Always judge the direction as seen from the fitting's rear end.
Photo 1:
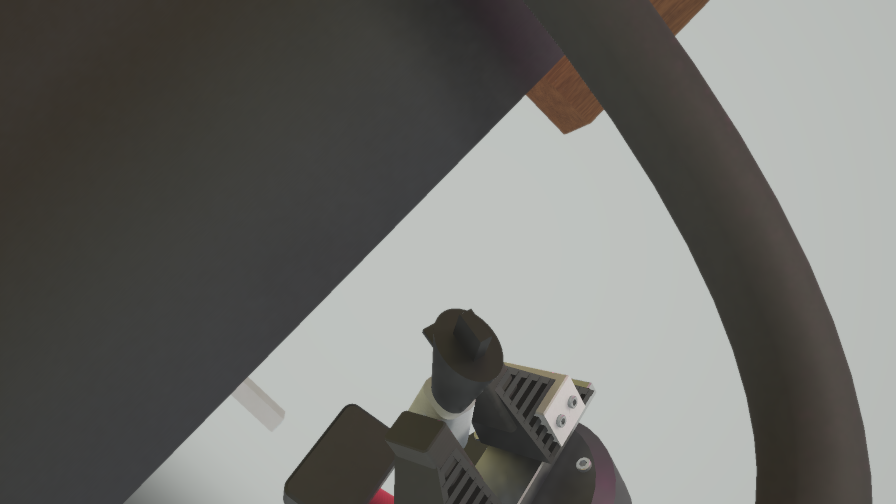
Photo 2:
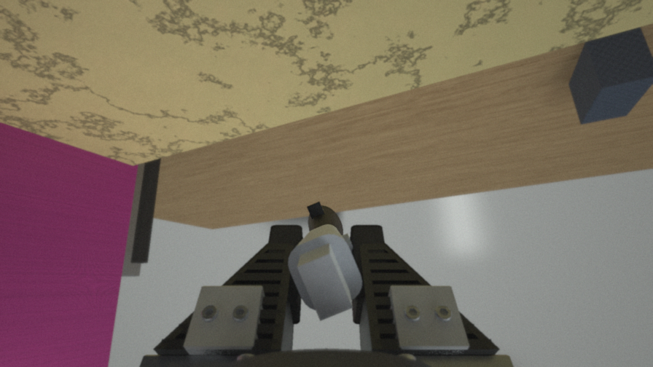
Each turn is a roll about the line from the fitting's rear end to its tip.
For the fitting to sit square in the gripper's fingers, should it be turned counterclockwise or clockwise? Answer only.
Clockwise
